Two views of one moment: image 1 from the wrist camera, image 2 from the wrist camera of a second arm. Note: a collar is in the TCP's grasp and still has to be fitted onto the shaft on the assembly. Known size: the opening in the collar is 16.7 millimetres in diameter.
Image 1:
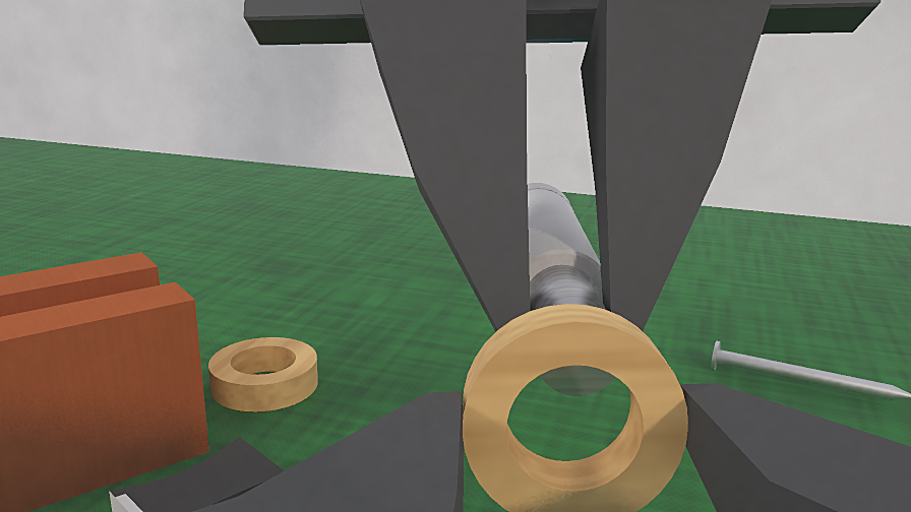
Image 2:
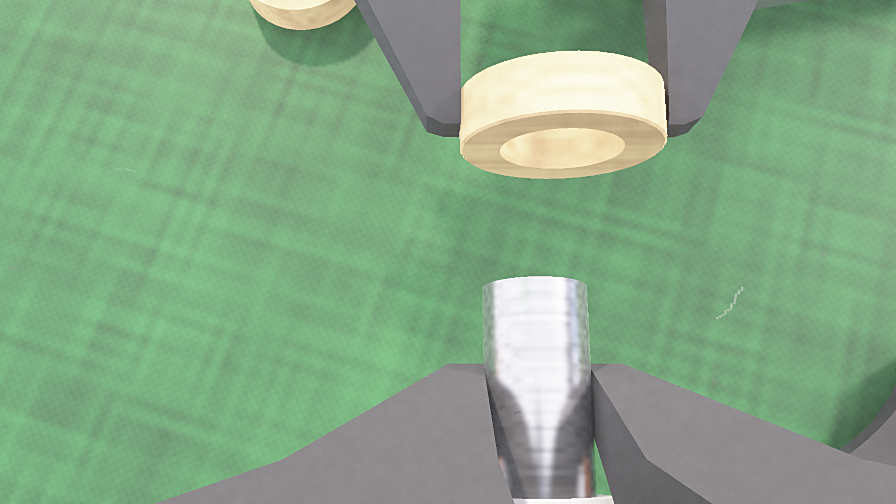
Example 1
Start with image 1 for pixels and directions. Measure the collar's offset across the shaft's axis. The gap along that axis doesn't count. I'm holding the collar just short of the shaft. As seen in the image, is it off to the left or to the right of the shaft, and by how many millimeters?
To the left, 3 mm

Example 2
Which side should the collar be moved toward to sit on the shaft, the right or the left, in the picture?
right

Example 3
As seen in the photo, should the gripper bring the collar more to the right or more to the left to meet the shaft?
It should bring it more to the right.

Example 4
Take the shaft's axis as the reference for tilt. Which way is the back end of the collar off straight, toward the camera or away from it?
Toward the camera, by 3°.

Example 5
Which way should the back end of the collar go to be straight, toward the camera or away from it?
Away from the camera, by 3°.

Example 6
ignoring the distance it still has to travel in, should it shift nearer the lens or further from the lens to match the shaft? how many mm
further from the lens, 3 mm

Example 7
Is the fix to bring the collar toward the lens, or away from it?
Away from the lens, 3 mm.
